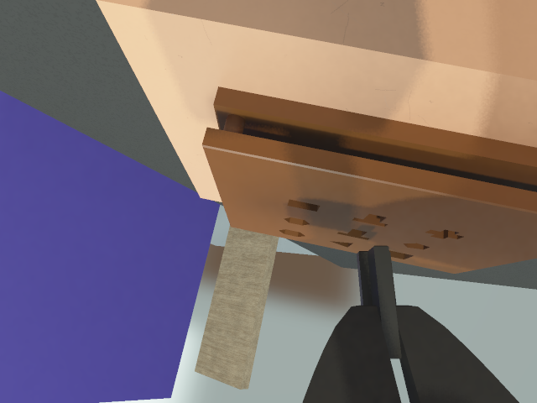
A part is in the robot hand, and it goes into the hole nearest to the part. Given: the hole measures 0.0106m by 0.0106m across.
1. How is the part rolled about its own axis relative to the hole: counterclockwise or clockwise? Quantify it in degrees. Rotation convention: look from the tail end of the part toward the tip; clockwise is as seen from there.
1.0° counterclockwise
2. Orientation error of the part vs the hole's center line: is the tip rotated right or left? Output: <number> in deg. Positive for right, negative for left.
-12.4
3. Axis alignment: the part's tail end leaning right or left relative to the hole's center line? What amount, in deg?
12.4° right
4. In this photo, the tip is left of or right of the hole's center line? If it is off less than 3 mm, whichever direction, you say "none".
none
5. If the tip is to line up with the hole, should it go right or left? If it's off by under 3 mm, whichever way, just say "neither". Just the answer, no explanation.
neither
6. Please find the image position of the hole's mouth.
(373, 219)
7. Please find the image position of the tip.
(376, 249)
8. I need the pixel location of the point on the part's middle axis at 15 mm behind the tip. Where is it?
(381, 300)
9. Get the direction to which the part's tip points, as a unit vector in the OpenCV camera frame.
[0.00, -0.94, 0.35]
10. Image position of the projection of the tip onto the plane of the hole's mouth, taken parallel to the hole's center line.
(380, 219)
